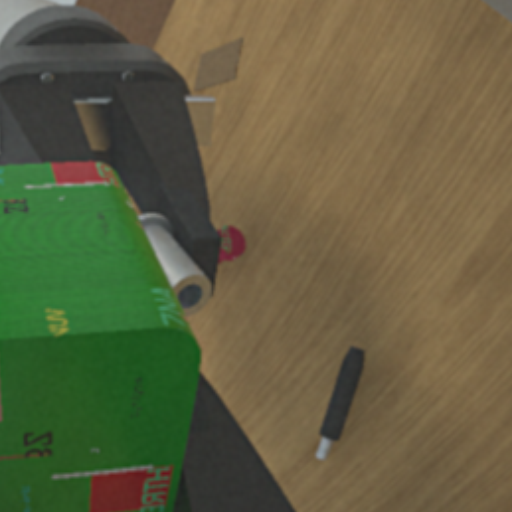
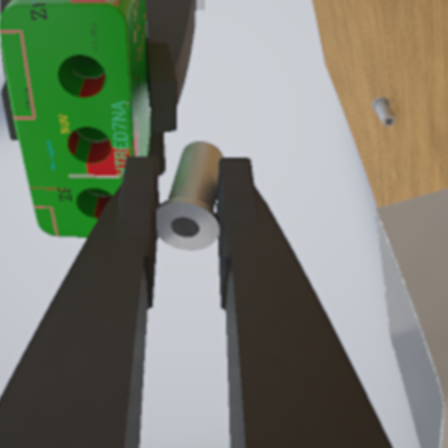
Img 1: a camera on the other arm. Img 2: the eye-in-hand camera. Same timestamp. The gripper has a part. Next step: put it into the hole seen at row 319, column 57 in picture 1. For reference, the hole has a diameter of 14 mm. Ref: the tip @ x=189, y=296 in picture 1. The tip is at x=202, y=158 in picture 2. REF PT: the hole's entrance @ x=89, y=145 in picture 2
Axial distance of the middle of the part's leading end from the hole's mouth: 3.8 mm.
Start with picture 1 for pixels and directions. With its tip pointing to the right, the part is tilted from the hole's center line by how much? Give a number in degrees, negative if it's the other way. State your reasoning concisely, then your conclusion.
Tip at x=189, y=296
20 mm back along its center line: x=158, y=256
If it were straight, that would be at x=169, y=256
The difference has a component of 10.9 px to the left
At about 3.55 px/mm, that's 10.9 / 3.55 = 3.1 mm
Its rear end leans asin(3.1 / 20) = 9° that way, so its tip points to the right
Answer: 9
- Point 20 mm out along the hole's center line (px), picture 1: x=48, y=275
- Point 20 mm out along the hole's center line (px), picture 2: x=78, y=188
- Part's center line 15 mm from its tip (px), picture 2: x=194, y=191
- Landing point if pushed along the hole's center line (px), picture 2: x=202, y=150
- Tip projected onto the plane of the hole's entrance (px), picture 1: x=193, y=304
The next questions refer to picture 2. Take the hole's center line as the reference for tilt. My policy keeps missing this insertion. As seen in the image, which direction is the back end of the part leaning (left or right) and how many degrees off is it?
Left, 10 degrees
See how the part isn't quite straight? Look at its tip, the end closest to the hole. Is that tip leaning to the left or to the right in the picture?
Right
